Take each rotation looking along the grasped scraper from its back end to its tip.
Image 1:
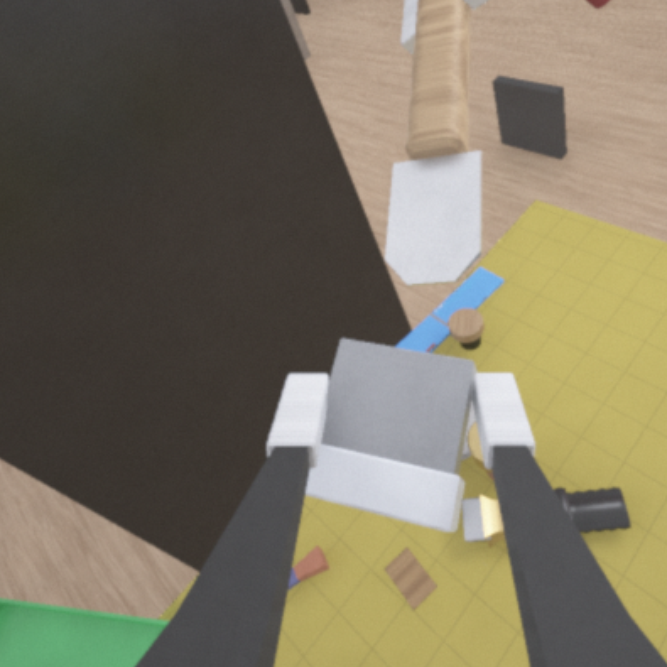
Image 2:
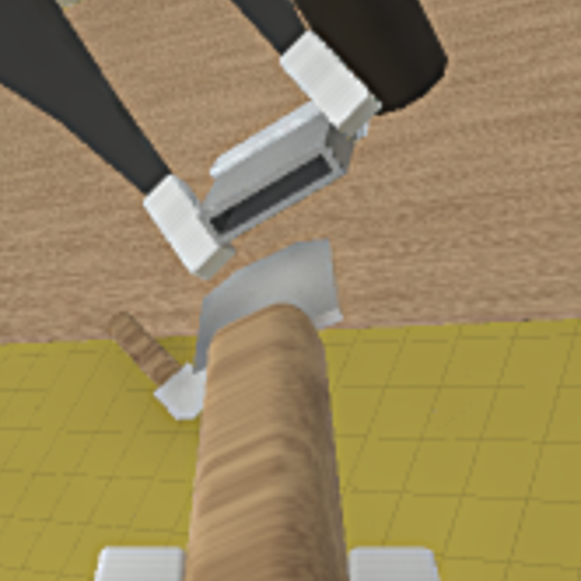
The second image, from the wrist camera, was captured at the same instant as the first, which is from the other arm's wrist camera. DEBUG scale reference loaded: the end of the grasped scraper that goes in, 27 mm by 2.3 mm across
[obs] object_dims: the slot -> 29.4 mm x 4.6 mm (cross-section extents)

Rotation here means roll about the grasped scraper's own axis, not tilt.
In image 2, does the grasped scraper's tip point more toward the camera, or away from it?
Away

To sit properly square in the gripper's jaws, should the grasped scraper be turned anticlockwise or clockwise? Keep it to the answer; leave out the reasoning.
Clockwise

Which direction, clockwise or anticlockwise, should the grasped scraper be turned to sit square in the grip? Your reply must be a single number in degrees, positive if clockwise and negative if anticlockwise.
+27
